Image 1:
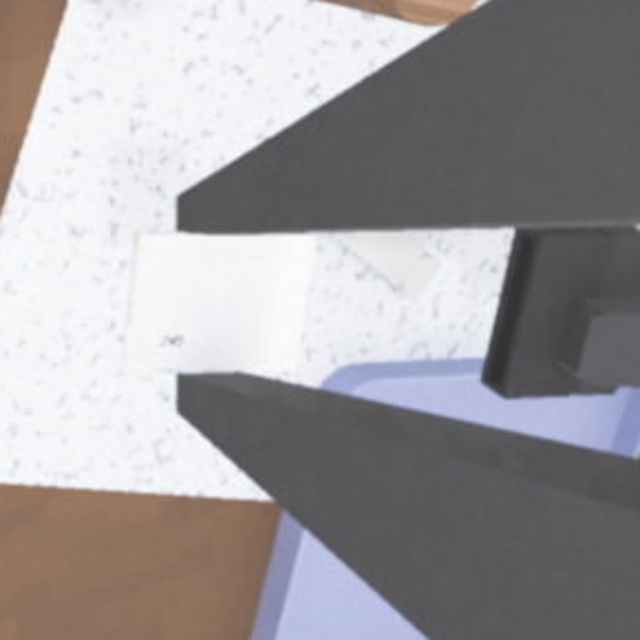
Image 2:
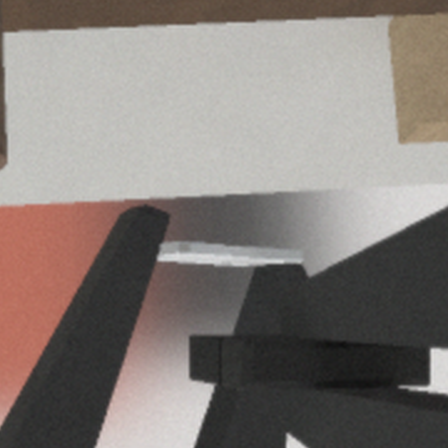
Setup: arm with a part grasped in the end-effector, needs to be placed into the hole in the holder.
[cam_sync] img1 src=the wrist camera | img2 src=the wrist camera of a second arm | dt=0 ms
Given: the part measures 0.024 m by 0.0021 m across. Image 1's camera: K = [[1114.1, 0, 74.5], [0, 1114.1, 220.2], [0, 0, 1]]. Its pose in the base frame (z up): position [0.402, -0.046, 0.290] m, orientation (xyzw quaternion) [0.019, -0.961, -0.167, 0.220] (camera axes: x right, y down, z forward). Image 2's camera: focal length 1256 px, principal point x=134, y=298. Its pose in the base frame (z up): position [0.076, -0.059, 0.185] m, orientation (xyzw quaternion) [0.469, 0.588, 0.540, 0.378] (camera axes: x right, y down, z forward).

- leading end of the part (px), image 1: x=303, y=301
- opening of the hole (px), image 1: x=509, y=311
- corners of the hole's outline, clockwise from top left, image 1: x=519, y=235, x=532, y=242, x=498, y=385, x=486, y=376
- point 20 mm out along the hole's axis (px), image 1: x=403, y=313
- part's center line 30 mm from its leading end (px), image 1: x=140, y=303
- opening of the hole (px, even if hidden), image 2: x=275, y=356
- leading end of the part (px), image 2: x=241, y=251
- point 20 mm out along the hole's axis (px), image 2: x=230, y=351
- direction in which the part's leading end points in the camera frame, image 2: [0.28, 0.00, -0.96]
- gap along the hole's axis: 27.8 mm
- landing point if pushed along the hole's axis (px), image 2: x=304, y=245
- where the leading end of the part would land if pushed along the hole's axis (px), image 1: x=440, y=300
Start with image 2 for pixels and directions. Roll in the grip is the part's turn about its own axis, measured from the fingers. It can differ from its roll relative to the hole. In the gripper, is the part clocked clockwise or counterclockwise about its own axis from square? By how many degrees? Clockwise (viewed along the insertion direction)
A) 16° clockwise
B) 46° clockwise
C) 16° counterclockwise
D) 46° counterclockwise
A
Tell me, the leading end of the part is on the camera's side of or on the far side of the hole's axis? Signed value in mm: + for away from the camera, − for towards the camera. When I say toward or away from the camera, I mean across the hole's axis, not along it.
5.0
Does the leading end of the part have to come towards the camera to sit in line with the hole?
yes
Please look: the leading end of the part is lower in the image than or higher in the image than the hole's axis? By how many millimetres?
higher, 17.5 mm
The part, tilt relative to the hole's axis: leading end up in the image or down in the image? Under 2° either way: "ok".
ok
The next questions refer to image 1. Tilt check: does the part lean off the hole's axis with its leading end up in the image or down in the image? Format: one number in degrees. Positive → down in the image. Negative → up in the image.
0
